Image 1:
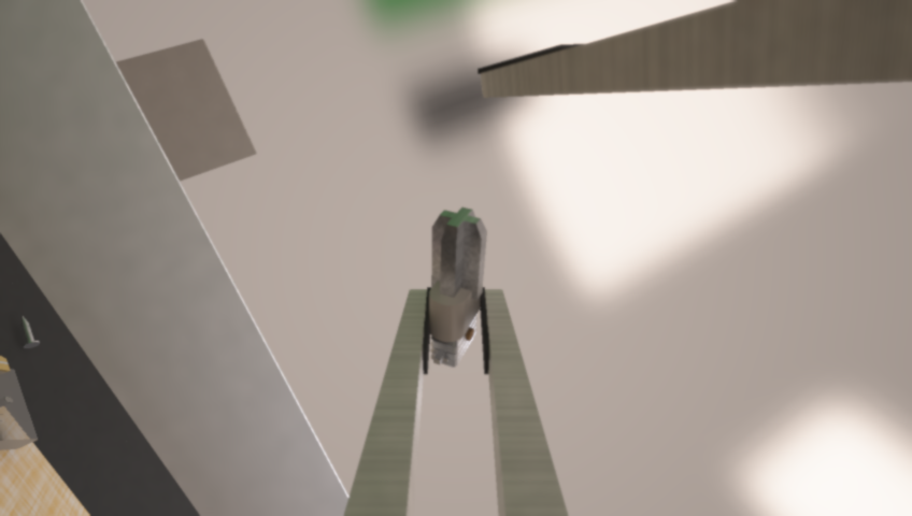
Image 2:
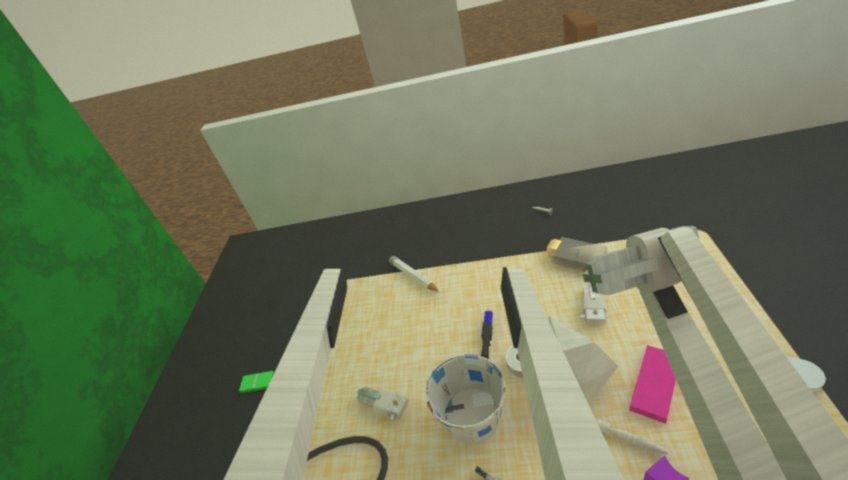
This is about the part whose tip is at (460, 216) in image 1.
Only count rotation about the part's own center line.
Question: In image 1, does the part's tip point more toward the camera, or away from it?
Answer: Toward
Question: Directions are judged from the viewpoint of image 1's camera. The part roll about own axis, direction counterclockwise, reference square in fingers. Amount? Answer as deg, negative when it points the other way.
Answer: -23
